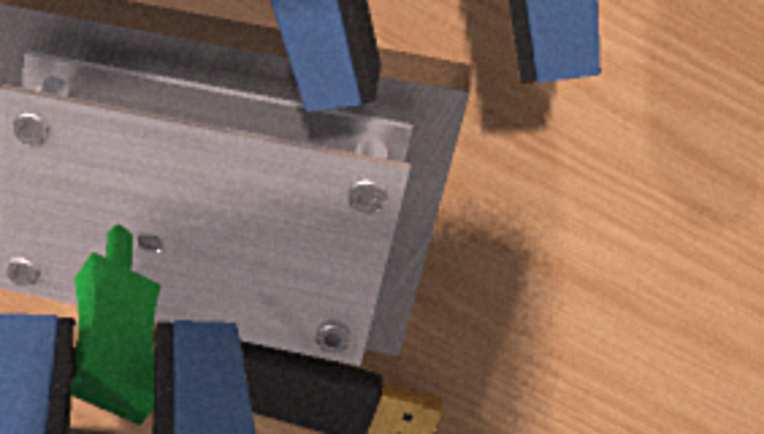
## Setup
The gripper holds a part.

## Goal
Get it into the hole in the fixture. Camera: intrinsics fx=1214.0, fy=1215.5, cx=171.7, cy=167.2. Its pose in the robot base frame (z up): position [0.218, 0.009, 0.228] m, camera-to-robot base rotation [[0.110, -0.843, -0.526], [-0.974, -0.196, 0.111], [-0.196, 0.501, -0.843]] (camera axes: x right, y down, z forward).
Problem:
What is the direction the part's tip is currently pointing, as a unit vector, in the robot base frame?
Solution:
[0.00, 0.21, -0.98]

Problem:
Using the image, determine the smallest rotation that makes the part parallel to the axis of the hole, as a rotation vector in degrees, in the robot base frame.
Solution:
[-12, 0, 0]

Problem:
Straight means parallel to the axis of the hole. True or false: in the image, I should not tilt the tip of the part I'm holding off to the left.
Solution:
True

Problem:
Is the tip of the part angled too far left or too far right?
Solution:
Too far left

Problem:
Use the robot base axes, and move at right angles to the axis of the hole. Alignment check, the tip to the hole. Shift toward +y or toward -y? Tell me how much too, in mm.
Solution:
1.7 mm -y

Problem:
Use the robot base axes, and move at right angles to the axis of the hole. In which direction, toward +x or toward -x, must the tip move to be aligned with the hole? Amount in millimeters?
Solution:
16.0 mm -x

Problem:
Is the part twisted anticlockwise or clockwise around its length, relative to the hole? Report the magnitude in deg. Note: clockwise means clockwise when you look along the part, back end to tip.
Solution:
Can't tell exactly from this view: probably between 46° clockwise and 10° clockwise. I'd look again from closer, or from another side.

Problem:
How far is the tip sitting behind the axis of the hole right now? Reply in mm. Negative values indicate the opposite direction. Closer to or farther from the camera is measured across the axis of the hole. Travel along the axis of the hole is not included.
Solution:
-15.3

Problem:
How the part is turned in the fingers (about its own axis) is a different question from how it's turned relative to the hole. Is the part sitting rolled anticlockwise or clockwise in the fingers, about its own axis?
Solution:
Clockwise

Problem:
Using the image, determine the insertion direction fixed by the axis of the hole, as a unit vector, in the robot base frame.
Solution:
[0.00, 0.00, -1.00]

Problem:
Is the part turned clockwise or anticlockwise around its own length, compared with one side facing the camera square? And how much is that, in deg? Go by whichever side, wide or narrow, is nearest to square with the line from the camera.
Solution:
Can't tell exactly from this view: somewhere between 34° clockwise and 1° anticlockwise. A closer look or another angle would help.
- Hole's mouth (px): (150, 243)
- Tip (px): (120, 228)
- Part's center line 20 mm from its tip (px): (116, 315)
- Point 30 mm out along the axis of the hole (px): (106, 358)
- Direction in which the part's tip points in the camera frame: [-0.01, -0.53, 0.85]
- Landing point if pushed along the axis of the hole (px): (149, 159)
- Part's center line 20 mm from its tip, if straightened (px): (84, 311)
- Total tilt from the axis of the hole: 12°
